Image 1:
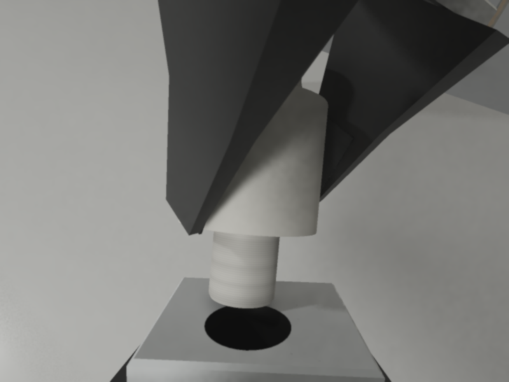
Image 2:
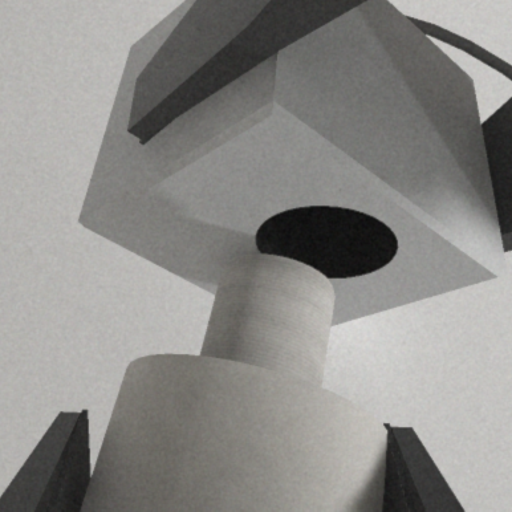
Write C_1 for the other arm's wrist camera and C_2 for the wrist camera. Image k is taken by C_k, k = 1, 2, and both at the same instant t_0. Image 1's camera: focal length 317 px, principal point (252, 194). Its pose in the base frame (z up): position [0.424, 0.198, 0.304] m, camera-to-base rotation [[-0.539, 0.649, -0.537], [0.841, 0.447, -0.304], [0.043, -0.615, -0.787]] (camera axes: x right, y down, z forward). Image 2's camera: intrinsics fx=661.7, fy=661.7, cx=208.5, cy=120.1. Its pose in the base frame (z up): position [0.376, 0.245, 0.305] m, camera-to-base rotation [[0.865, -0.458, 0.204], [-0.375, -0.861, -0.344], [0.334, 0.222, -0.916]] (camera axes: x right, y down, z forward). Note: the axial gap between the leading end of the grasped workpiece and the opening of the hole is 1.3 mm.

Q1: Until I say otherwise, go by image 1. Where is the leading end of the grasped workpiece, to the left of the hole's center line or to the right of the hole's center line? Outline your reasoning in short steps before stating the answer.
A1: Tip at (241, 296), hole at (248, 323)
Gap along the axis ≈ 1.3 mm
Pushed straight in, it lands at (241, 300)
Its miss has a component of 7.3 px to the left
Scale that way ≈ 3.74 px/mm
Offset = 7.3 / 3.74 = 2.0 mm
Answer: left

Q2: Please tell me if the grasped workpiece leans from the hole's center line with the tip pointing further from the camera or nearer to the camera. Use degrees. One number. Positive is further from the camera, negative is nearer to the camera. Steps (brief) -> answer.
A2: If it were straight, the grasped workpiece would be seen about 65° from end-on
It's seen about 71° from end-on
Its tail end leans 71 - 65 = 6° further from the camera, so its tip points nearer to the camera
Answer: -6

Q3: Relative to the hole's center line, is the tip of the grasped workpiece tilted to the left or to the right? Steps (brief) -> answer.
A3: Tip at (241, 296)
30 mm back along its center line: (250, 191)
If it were straight, that would be at (244, 192)
The difference has a component of 6.4 px to the right
At about 3.58 px/mm, that's 6.4 / 3.58 = 1.8 mm
Its tail end leans asin(1.8 / 30) = 3° that way, so its tip points to the left
Answer: left

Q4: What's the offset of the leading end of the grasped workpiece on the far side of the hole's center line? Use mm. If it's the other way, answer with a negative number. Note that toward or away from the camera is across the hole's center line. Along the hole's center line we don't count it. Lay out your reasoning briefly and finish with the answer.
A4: Image 1: tip at (241, 296), hole at (248, 323)
Image 2: tip at (278, 280), hole at (325, 245)
Let g be the gap along the axis, d the offset away from image 1's camera, and s the offset to the right in image 1
s ≈ -1.9 mm
In image 1 it looks 7.2 mm out along the axis: 0.87 g + 0.5 d + 0.01 s = 7.2
In image 2 it looks -7.5 mm across the axis (right is positive): -0.72 d - 0.7 s = -7.5
Solving: g = 1.2 mm, d = 12.3 mm
Answer: 12.3

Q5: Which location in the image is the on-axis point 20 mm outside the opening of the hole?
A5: (250, 245)

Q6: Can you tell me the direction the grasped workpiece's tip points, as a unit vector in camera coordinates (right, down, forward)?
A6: [-0.09, 1.00, 0.01]

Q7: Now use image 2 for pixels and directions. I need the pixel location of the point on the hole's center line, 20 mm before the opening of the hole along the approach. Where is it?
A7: (322, 376)

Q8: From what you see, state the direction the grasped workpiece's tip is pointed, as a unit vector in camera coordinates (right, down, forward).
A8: [0.25, -0.77, 0.59]

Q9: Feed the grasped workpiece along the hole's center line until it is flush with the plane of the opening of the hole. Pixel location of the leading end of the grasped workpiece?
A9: (278, 273)

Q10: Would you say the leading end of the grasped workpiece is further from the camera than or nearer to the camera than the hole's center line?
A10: further
